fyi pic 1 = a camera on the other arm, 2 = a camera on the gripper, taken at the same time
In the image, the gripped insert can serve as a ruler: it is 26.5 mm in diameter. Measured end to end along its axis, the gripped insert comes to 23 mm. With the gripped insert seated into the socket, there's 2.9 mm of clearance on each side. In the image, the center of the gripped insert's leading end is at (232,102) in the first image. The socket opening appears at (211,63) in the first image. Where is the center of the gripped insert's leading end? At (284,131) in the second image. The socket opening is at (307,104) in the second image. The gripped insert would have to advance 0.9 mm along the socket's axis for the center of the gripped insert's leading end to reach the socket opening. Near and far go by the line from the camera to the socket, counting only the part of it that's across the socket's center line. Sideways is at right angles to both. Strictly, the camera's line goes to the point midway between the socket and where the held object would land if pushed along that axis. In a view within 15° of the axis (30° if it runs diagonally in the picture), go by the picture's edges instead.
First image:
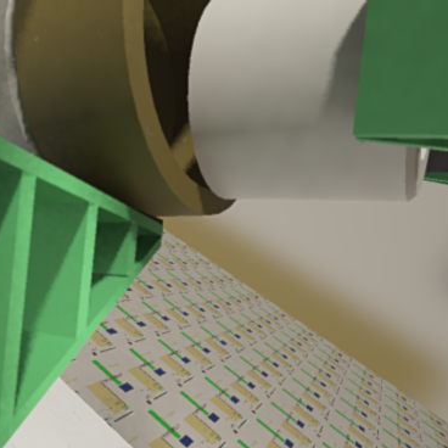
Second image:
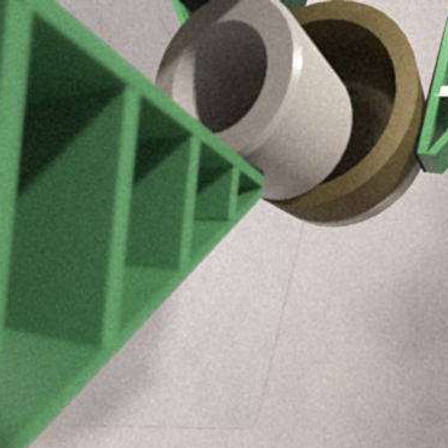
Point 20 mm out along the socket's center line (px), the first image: (385,23)
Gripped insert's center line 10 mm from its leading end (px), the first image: (307,94)
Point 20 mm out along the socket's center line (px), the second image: (264,50)
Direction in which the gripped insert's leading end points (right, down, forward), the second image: [0.53, 0.05, 0.85]
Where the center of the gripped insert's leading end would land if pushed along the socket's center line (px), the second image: (285,132)
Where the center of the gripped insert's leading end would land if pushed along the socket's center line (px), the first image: (226,103)
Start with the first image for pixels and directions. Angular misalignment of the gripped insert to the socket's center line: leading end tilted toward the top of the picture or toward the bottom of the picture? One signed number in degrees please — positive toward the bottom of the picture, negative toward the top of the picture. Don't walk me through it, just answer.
-3.3
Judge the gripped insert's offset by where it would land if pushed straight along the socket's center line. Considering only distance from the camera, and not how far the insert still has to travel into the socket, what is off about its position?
It is too far from the camera
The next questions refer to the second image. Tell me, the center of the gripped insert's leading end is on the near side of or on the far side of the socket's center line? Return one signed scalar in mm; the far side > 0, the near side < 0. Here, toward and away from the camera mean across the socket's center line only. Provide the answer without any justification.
-1.0
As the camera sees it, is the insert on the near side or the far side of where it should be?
the near side
